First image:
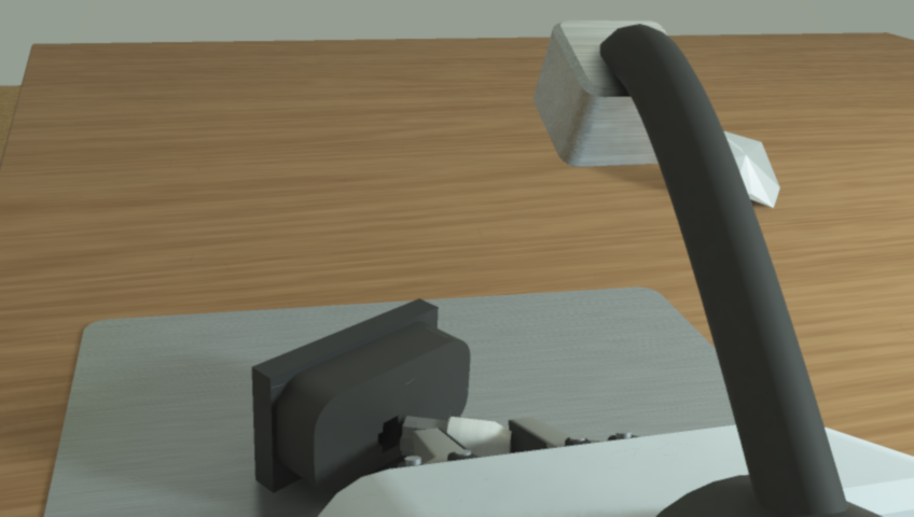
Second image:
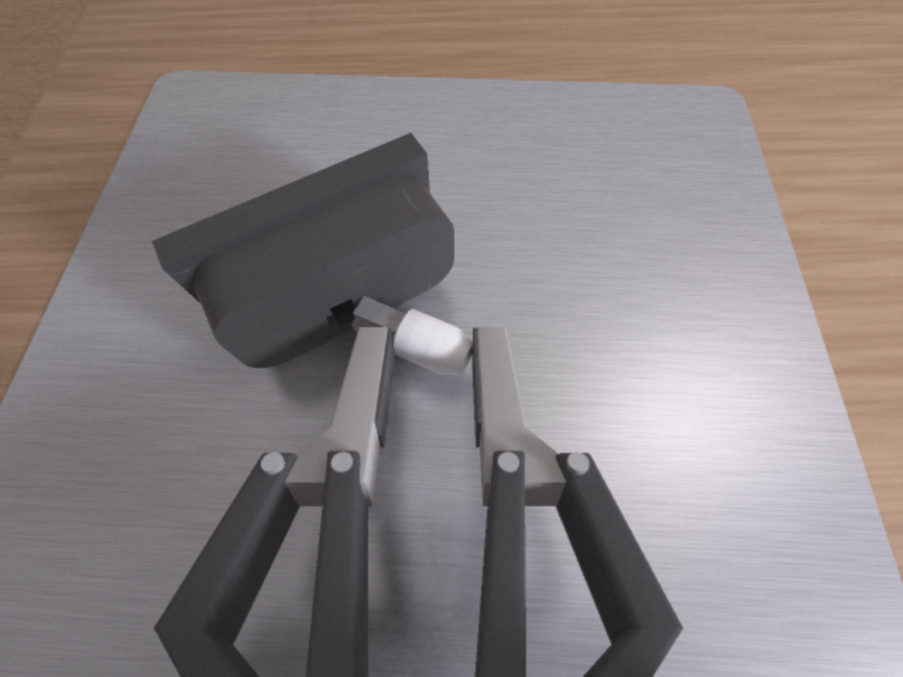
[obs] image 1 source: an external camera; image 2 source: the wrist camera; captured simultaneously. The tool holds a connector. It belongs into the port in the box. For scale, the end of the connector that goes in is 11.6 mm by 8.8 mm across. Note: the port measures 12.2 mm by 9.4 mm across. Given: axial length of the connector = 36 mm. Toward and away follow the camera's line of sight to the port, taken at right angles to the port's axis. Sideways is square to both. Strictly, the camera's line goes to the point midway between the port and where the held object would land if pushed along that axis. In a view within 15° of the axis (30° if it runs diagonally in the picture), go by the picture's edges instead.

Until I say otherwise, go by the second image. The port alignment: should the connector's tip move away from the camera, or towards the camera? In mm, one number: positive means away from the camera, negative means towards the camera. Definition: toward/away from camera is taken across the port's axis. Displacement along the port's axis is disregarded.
-2
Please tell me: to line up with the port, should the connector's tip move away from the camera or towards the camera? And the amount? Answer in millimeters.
towards, 2 mm
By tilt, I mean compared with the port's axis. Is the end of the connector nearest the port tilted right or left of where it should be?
left
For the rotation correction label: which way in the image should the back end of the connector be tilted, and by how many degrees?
Left, 34°
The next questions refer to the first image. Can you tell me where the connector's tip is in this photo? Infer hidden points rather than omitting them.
(403, 435)
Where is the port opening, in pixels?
(390, 434)
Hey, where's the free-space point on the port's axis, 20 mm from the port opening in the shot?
(432, 459)
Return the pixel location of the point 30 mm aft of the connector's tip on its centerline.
(490, 446)
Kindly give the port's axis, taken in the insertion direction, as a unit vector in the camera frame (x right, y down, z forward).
[-0.73, -0.30, 0.61]
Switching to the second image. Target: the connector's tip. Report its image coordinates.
(361, 313)
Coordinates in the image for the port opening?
(345, 312)
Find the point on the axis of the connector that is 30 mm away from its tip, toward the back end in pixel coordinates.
(448, 350)
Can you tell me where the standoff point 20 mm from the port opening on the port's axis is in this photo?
(373, 364)
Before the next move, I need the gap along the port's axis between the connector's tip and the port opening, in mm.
2 mm
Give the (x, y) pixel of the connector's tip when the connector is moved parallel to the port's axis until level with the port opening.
(359, 308)
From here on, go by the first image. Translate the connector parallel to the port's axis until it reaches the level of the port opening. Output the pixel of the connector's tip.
(399, 433)
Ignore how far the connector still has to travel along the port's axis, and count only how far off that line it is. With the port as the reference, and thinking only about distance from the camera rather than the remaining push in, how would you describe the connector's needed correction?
Closer to the camera
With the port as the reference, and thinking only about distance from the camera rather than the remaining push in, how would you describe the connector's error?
Further from the camera than the target
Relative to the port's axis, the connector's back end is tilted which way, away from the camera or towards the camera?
away
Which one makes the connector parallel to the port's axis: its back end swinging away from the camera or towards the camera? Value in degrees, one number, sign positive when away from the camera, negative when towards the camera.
-26
